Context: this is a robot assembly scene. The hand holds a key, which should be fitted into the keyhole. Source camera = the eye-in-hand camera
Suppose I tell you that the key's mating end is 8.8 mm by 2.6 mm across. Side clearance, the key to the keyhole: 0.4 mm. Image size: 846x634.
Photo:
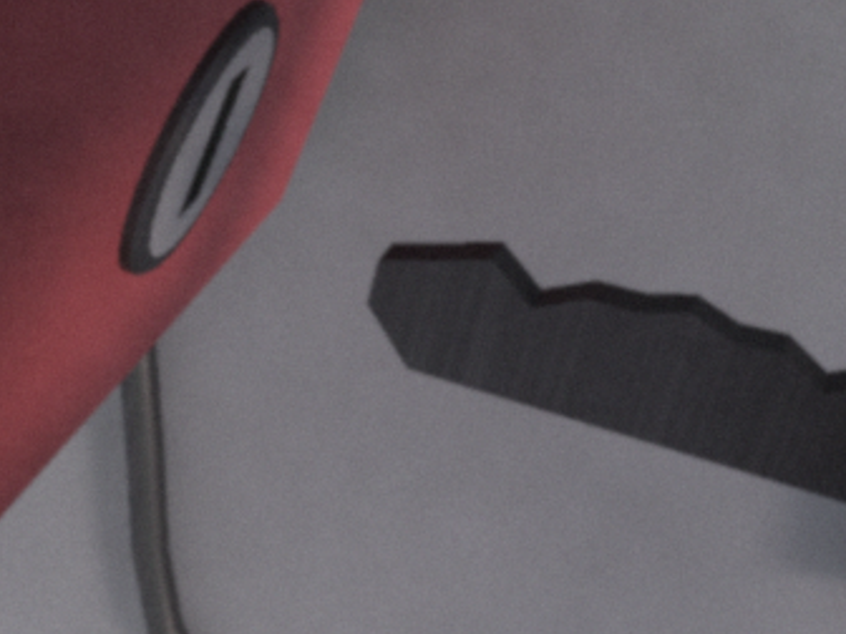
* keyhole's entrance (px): (213, 141)
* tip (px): (379, 272)
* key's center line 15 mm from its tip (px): (643, 354)
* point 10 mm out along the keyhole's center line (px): (373, 209)
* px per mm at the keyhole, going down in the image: 17.2
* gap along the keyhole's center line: 12.6 mm
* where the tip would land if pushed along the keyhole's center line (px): (156, 179)

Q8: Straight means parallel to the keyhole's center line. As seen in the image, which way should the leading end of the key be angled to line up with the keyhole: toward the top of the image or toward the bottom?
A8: top

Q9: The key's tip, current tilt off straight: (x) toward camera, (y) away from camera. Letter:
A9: y

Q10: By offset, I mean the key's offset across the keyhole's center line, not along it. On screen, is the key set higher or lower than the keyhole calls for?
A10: lower

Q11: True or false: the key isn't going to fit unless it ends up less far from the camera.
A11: False
